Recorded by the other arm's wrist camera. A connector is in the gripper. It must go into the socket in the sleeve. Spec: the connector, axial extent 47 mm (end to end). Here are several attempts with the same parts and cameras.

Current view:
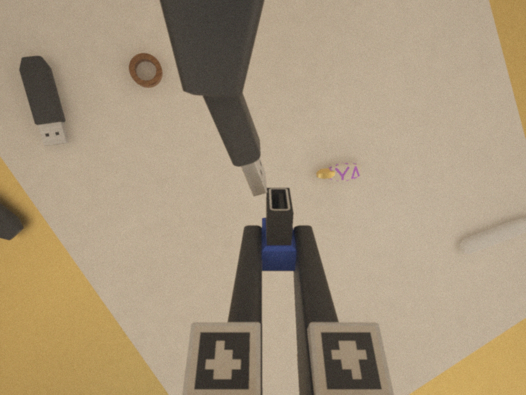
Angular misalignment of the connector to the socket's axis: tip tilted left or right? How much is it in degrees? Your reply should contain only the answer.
right, 18°
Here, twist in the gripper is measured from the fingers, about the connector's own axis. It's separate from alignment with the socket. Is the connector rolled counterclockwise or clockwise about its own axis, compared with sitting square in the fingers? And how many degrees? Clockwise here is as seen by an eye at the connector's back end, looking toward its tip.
clockwise, 1°
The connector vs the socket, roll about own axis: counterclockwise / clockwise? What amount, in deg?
counterclockwise, 1°
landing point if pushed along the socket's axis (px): [259, 195]
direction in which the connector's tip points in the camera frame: [0.31, 0.75, 0.58]

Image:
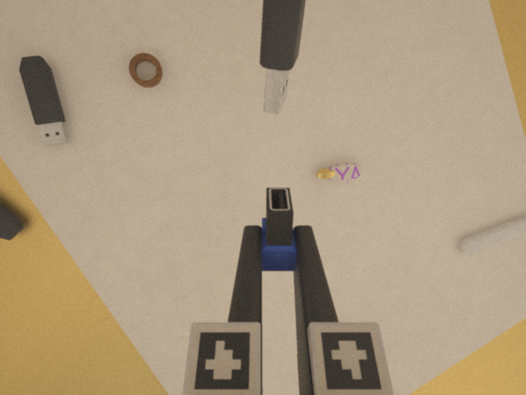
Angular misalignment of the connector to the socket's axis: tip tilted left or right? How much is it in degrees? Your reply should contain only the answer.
left, 4°
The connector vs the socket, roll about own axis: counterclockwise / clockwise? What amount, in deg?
clockwise, 13°
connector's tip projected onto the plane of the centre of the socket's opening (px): [273, 192]
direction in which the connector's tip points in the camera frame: [-0.06, 0.75, 0.66]

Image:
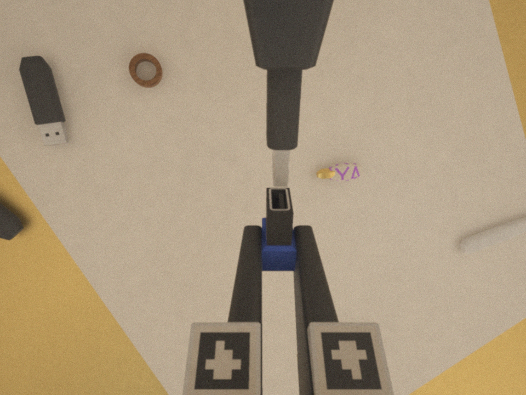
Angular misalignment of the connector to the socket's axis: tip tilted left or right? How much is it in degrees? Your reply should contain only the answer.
0°
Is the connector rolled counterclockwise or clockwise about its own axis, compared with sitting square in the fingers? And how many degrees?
0°
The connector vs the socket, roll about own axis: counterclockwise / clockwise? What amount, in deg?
0°
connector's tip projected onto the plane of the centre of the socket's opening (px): [279, 198]
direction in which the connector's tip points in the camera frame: [0.00, 0.85, 0.53]

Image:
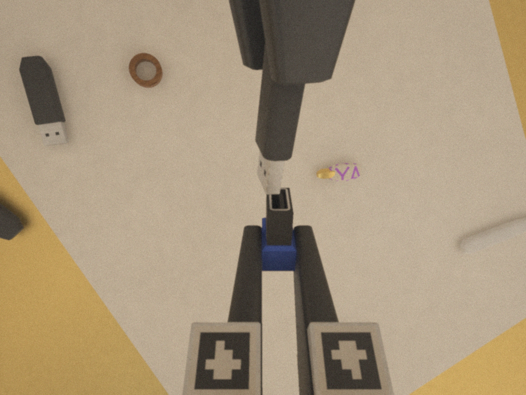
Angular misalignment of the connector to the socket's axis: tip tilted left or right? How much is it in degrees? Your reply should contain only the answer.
left, 6°
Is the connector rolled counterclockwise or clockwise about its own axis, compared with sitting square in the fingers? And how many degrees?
clockwise, 6°
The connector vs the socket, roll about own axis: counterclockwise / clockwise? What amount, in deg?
counterclockwise, 14°
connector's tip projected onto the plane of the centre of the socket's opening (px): [267, 198]
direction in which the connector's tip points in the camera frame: [-0.11, 0.81, 0.58]

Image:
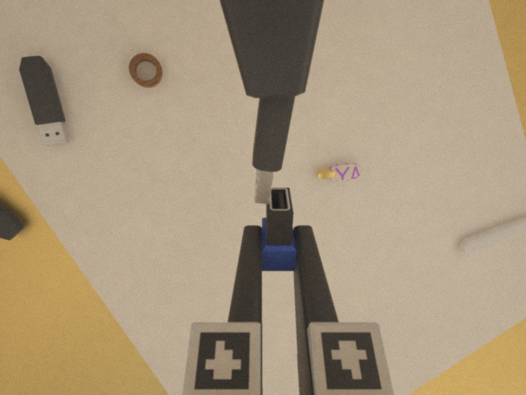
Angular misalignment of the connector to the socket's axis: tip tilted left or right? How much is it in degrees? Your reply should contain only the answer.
left, 7°
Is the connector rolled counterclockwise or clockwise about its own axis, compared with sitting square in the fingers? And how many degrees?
counterclockwise, 4°
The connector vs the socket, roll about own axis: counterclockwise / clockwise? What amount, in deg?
0°
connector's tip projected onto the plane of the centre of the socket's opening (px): [261, 199]
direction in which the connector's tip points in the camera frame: [-0.13, 0.81, 0.57]

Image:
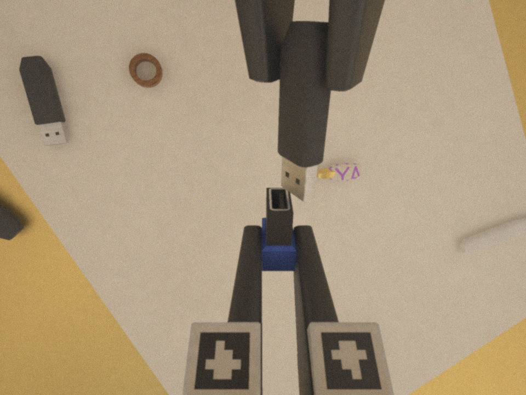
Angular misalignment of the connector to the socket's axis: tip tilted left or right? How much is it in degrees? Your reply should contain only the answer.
0°
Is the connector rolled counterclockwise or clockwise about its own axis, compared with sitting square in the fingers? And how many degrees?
clockwise, 28°
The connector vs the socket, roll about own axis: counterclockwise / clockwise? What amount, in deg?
counterclockwise, 32°
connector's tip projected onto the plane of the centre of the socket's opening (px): [296, 198]
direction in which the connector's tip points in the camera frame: [0.00, 0.85, 0.53]

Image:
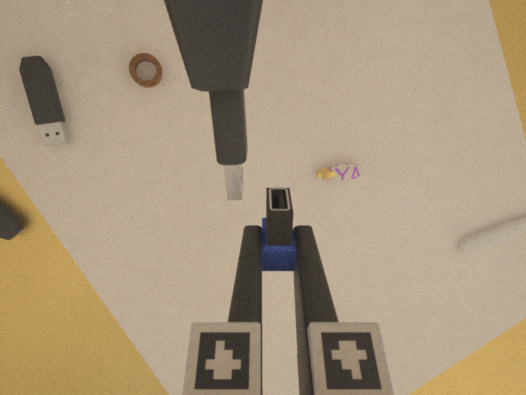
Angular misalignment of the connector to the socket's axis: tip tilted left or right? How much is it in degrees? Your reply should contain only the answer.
right, 2°
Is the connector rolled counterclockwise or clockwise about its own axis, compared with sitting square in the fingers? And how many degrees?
0°
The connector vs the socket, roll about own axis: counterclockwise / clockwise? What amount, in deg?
0°
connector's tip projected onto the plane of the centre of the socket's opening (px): [236, 198]
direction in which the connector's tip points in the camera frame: [0.04, 0.87, 0.50]
